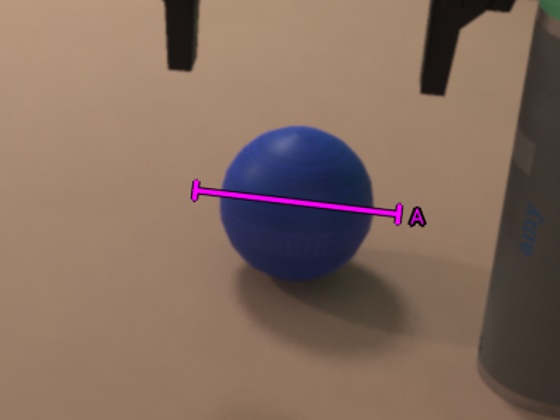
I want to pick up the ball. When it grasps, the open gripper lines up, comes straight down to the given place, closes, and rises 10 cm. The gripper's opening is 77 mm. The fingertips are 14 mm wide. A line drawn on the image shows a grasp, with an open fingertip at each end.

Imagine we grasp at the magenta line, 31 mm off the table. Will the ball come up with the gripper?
Yes.
